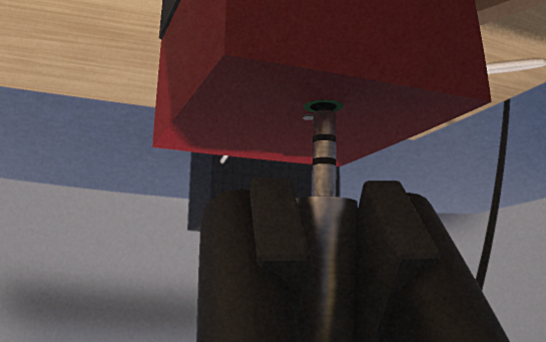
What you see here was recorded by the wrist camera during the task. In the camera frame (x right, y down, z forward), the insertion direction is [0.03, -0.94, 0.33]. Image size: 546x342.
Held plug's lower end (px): (324, 110)
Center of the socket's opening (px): (323, 106)
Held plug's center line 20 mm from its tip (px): (322, 243)
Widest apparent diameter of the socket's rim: 28 px
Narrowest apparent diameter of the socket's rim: 9 px
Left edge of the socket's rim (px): (309, 106)
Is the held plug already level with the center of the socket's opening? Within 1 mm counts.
Yes
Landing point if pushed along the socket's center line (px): (324, 109)
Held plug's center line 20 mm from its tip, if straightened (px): (326, 243)
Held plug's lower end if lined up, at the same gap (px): (323, 107)
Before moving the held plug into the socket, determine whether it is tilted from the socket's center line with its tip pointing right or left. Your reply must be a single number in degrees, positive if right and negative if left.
2
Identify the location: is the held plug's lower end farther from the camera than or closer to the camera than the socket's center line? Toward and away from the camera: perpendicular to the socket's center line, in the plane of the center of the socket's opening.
Farther
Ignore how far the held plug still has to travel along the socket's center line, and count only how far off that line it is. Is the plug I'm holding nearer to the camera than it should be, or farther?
It's farther than it should be.
